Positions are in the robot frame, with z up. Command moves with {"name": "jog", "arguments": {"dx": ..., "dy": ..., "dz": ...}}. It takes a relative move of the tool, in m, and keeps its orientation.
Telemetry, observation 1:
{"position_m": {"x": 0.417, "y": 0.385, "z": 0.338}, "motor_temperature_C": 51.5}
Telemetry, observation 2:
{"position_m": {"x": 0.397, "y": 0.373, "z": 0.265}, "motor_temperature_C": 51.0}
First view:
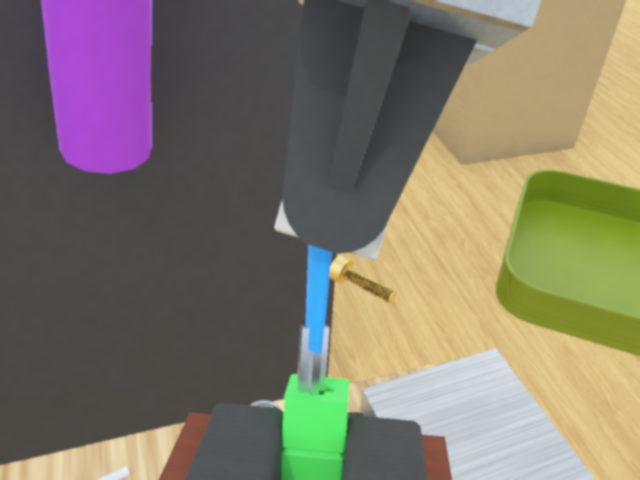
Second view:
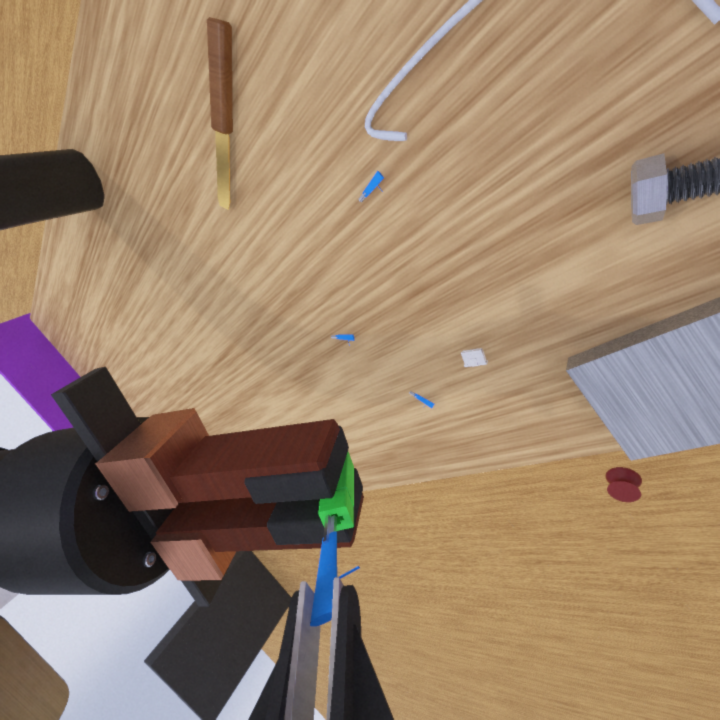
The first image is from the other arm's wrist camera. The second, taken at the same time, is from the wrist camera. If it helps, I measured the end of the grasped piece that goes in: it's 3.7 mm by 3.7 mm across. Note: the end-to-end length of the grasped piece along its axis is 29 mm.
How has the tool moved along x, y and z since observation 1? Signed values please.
{"x": -0.020, "y": -0.012, "z": -0.073}
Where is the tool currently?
{"x": 0.397, "y": 0.373, "z": 0.265}
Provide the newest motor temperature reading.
51.0 C
